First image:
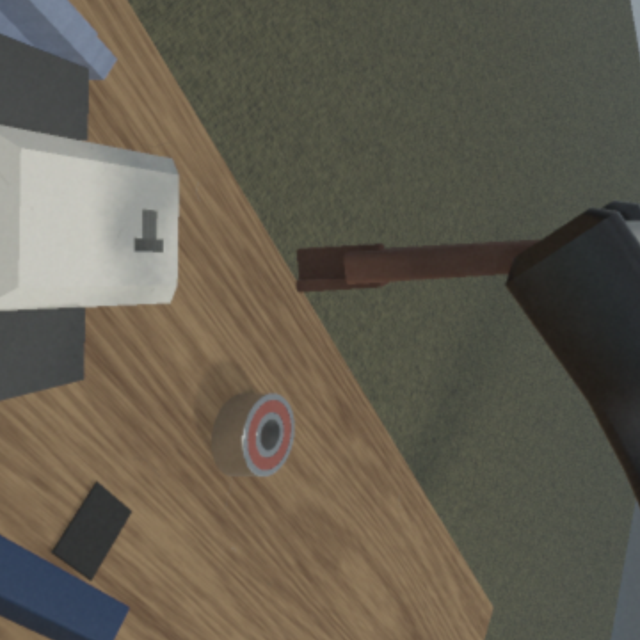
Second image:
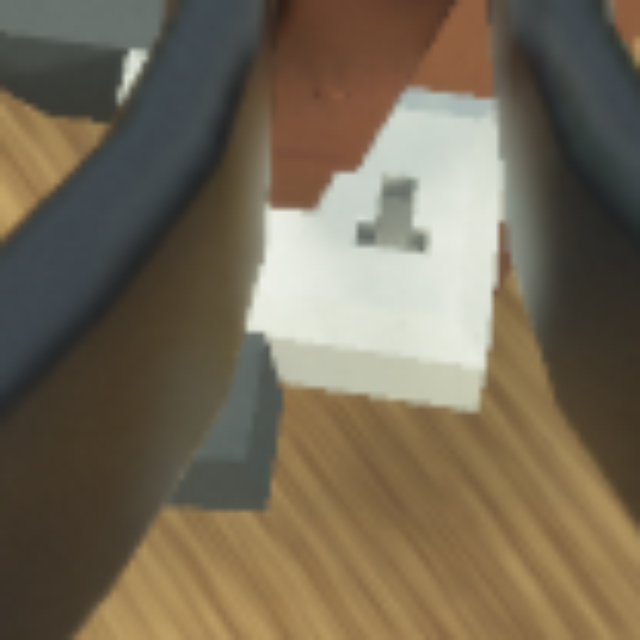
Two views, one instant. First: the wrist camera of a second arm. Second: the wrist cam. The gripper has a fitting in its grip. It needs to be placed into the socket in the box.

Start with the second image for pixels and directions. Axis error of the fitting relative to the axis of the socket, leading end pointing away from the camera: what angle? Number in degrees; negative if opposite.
-3
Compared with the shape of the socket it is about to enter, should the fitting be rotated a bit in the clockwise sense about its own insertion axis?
Yes
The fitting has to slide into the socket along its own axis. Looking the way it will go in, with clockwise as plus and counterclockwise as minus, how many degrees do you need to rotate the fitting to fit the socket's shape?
+6°
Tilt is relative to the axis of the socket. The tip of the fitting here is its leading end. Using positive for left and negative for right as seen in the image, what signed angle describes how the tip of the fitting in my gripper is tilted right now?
11°
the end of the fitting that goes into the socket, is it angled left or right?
left
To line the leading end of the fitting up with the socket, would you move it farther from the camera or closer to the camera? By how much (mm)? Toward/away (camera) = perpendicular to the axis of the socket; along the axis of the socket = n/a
Farther, 3 mm
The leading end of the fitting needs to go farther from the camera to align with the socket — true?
Yes
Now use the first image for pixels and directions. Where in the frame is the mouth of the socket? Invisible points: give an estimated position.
(150, 230)
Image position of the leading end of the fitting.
(301, 269)
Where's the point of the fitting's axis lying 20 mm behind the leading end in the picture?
(488, 258)
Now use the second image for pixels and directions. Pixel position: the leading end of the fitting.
(277, 170)
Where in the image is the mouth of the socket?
(395, 211)
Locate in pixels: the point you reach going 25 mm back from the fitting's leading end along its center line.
(359, 7)
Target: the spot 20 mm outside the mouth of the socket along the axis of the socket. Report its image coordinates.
(401, 119)
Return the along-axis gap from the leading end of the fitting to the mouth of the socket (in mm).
21 mm
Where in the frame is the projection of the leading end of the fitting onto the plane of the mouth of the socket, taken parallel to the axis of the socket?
(285, 263)
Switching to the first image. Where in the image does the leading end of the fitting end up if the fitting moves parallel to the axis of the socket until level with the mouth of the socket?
(105, 268)
